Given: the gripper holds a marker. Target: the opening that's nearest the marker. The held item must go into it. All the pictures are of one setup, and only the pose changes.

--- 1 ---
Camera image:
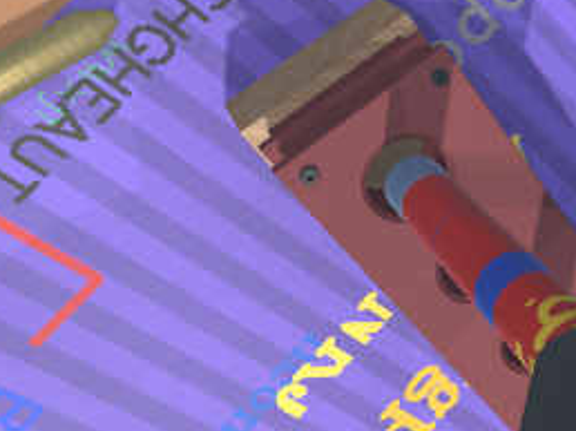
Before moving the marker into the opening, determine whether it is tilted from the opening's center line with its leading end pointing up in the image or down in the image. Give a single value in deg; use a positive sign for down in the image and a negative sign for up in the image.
0

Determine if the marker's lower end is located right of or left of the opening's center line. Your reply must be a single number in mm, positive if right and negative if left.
0.0

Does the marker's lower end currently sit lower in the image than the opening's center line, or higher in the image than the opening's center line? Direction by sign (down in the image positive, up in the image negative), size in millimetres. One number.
0.0
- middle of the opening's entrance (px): (409, 179)
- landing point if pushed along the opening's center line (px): (409, 179)

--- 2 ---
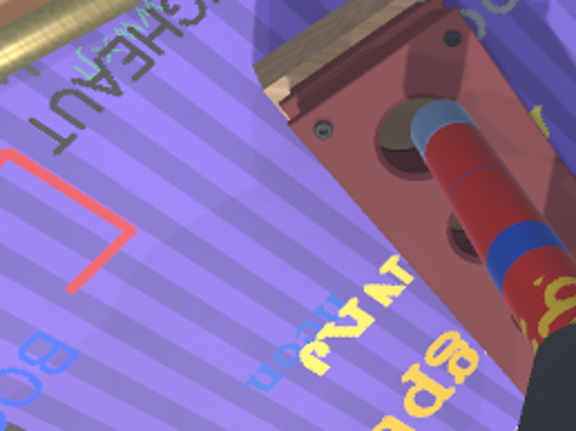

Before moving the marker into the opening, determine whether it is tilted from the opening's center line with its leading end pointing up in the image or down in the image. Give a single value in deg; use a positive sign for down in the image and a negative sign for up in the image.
-7

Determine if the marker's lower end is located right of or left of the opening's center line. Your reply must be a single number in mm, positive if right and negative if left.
+2.4

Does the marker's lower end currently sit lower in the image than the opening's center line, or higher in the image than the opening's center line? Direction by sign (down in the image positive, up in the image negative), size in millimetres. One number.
-6.1
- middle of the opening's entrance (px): (421, 137)
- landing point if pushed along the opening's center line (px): (428, 114)

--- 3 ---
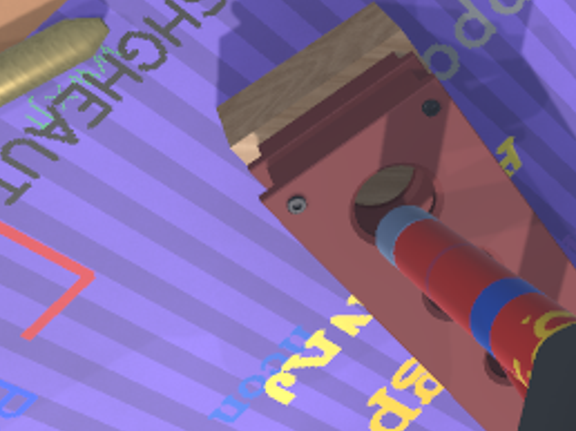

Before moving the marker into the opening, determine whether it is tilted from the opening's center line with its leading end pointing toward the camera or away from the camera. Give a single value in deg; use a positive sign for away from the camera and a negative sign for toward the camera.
+10

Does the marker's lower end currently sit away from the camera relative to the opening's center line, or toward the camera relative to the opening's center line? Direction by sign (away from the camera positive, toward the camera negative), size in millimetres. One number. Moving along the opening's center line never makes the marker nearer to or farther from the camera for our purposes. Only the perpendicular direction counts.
+5.2
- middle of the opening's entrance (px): (397, 205)
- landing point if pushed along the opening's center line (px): (399, 225)

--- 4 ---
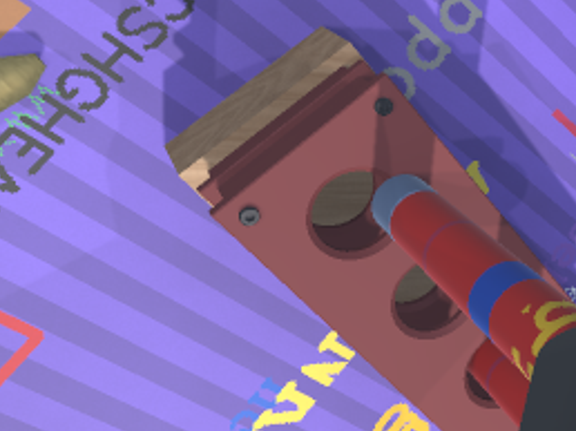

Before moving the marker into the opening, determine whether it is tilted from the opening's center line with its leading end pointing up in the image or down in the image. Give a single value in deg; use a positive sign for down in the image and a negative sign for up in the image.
0

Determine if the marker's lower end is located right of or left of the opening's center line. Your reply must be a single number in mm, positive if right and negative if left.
+10.5

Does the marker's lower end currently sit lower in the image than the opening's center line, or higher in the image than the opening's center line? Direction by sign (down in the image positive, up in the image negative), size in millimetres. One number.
-0.7
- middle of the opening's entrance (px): (357, 213)
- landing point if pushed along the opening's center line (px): (400, 201)
